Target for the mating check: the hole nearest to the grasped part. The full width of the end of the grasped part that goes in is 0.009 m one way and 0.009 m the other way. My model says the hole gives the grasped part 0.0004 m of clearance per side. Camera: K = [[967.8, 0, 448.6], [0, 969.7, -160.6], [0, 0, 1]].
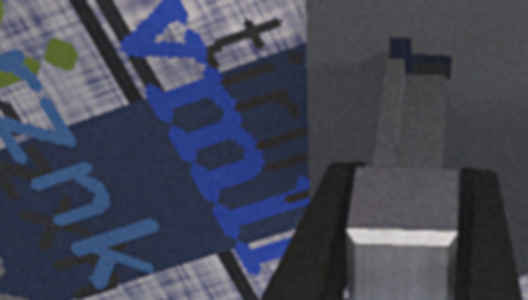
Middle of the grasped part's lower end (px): (416, 82)
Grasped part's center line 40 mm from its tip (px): (401, 274)
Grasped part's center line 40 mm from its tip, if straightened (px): (388, 273)
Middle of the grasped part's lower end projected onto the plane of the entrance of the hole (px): (417, 75)

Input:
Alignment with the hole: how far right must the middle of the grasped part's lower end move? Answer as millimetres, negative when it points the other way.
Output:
0.3

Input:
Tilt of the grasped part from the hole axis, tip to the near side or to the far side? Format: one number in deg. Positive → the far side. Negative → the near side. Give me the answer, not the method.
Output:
0.0

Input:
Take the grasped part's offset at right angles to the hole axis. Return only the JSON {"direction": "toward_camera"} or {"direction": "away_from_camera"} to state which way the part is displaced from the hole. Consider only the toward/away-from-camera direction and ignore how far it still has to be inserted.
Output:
{"direction": "away_from_camera"}

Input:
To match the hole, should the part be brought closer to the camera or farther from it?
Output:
Closer
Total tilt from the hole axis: 2.1 deg
